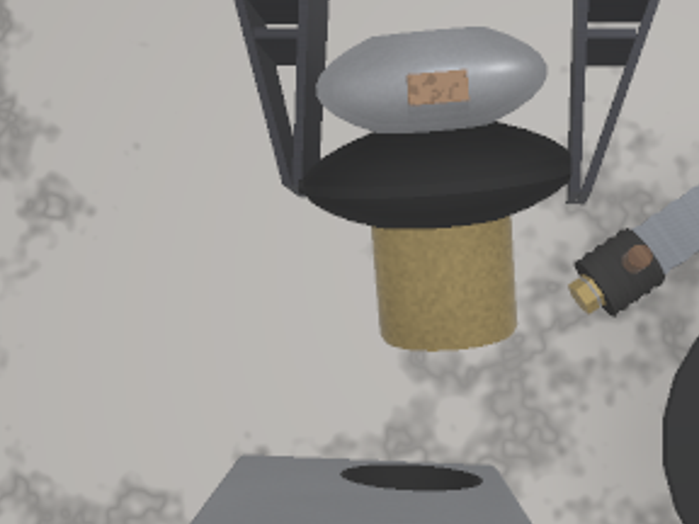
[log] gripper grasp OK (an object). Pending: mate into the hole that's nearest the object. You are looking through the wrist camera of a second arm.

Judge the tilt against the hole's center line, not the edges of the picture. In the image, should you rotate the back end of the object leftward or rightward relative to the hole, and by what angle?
Rightward, 6.3°
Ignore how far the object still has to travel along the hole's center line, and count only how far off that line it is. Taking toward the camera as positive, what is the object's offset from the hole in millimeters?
-4.4 mm
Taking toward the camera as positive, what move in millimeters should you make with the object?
4.4 mm
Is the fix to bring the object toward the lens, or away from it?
Toward the lens, 4.4 mm.
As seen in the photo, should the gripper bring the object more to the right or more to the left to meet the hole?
It should bring it more to the left.
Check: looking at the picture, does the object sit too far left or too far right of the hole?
Too far right
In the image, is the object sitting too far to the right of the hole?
Yes
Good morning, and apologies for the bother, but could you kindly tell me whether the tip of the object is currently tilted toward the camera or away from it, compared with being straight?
Away
